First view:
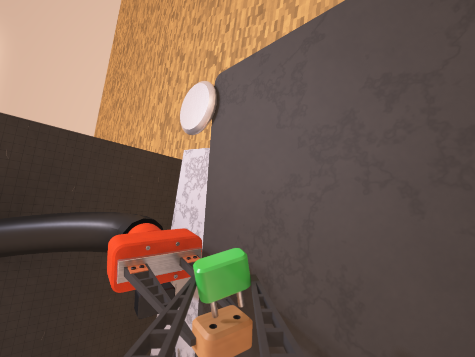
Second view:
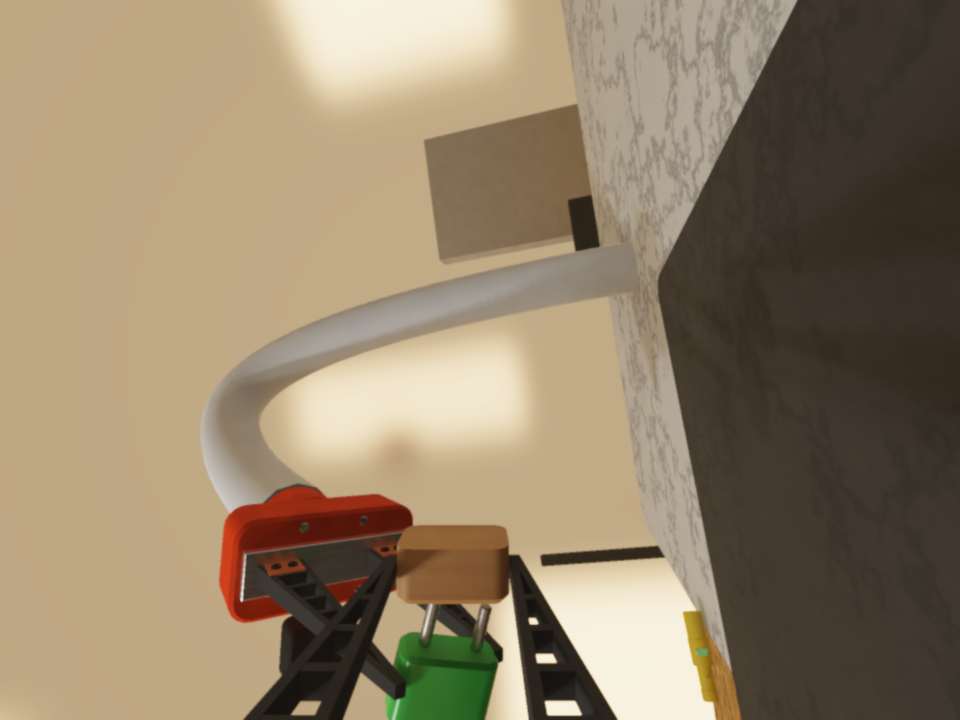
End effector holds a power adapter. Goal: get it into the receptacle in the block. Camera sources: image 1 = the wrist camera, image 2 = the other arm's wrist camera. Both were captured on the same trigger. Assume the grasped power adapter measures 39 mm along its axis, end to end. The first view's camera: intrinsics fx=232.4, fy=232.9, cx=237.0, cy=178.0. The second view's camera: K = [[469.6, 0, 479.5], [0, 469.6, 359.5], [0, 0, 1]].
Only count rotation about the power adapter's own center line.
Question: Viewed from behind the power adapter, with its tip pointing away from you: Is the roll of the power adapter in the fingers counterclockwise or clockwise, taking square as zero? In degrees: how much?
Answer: Counterclockwise, 21°
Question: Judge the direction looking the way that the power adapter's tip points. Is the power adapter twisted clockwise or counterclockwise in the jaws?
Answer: Counterclockwise
